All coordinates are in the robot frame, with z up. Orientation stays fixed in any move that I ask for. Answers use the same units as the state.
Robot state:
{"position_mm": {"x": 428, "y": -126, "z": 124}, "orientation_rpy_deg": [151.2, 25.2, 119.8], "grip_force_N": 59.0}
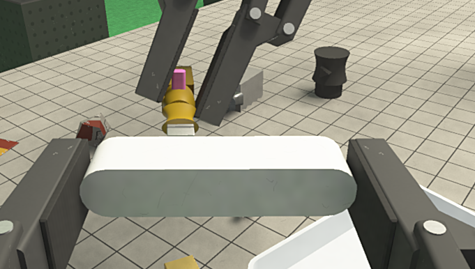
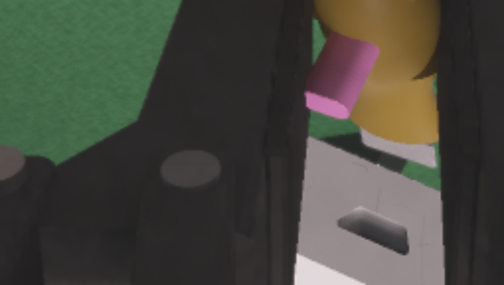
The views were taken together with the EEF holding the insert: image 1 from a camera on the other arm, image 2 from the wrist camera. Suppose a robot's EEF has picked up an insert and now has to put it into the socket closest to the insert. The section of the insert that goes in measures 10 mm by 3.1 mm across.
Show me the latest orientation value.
[151.2, 25.2, 119.8]
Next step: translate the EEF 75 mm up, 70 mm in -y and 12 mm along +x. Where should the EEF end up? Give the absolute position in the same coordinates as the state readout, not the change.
{"x": 440, "y": -196, "z": 199}
